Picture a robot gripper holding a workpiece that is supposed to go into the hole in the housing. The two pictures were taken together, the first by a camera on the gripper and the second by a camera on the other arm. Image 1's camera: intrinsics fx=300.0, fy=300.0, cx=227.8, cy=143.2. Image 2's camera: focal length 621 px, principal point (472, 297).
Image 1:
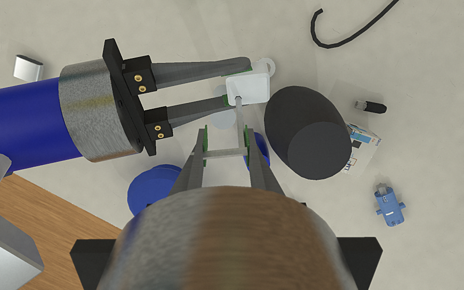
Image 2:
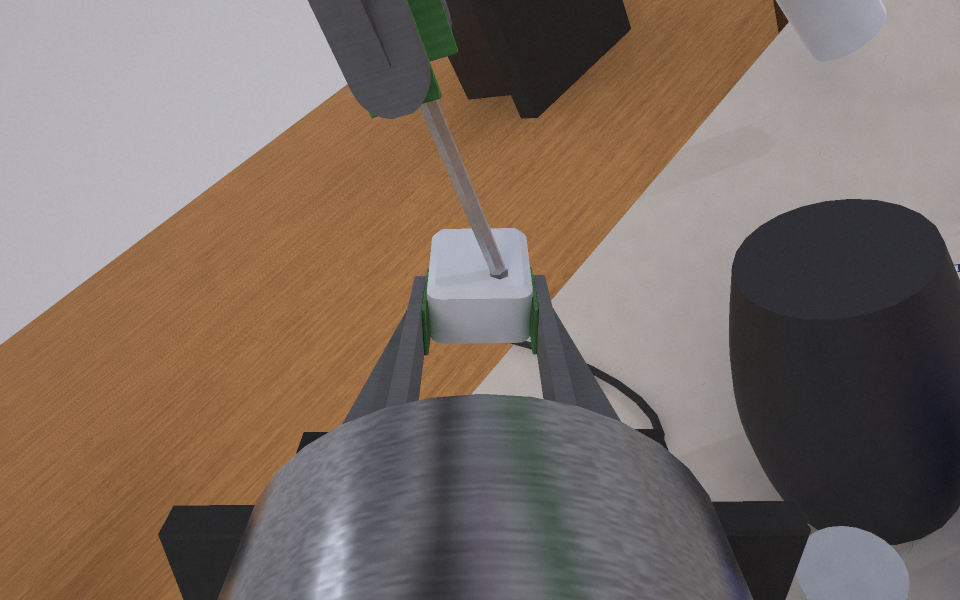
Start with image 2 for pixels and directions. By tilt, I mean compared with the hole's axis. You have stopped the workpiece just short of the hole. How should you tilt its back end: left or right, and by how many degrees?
Right, 19°
